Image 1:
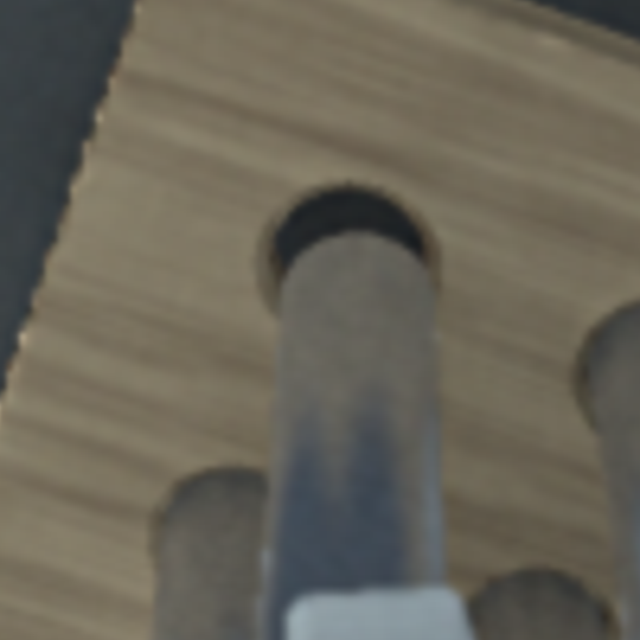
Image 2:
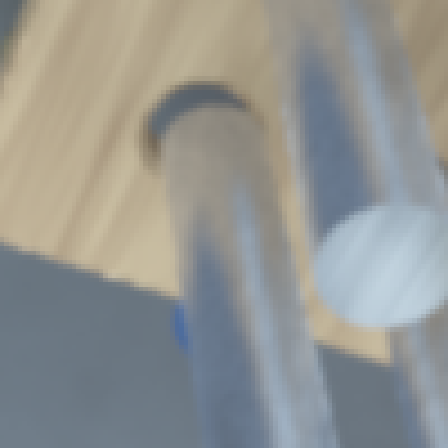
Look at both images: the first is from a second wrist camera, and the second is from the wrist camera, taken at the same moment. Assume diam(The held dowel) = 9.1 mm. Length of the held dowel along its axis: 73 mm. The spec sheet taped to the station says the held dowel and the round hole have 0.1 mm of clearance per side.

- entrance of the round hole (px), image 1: [348, 267]
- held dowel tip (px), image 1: [357, 303]
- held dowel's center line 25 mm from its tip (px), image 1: [354, 535]
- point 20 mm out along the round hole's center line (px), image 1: [345, 428]
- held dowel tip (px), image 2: [213, 151]
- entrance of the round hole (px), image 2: [201, 137]
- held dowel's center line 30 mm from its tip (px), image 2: [255, 371]
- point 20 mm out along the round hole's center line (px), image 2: [217, 271]
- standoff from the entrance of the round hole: 3 mm
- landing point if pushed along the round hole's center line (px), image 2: [210, 131]
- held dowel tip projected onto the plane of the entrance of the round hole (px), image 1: [357, 279]
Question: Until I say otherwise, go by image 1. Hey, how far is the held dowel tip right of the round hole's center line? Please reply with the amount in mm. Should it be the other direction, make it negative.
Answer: +1
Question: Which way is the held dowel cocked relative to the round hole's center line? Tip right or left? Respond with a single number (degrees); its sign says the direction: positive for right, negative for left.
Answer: 0
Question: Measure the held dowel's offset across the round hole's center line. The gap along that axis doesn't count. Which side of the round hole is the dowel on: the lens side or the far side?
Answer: the far side
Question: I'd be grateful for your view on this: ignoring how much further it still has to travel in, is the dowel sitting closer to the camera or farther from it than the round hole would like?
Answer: farther
